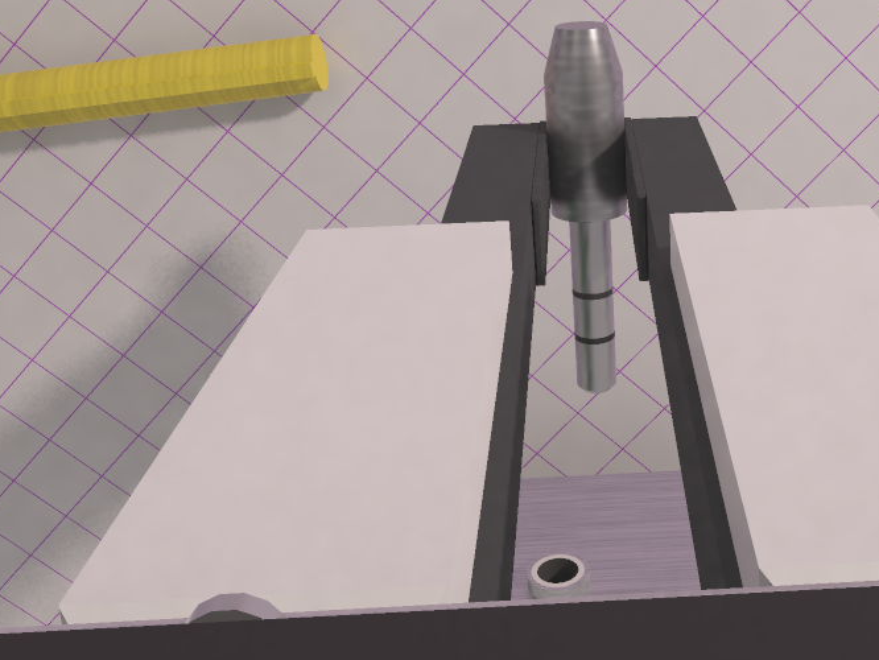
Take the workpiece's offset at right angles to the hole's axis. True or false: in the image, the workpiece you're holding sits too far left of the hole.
False
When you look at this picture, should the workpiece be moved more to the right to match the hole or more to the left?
left
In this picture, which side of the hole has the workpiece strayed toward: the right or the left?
It has strayed toward the right.
